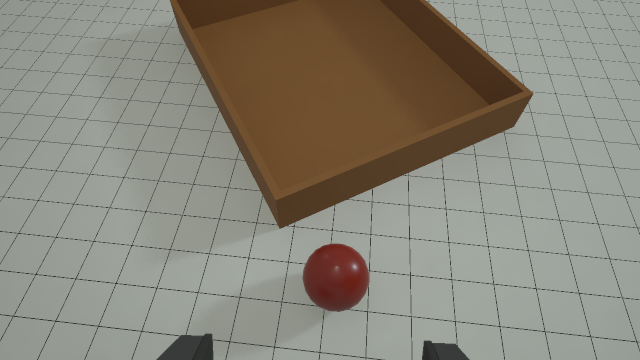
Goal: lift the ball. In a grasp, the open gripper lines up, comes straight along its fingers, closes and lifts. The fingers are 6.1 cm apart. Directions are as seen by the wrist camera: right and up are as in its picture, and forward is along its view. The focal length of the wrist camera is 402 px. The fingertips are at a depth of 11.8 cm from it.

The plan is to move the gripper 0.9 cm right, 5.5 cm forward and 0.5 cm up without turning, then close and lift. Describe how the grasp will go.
It slips out of the fingers as they lift.
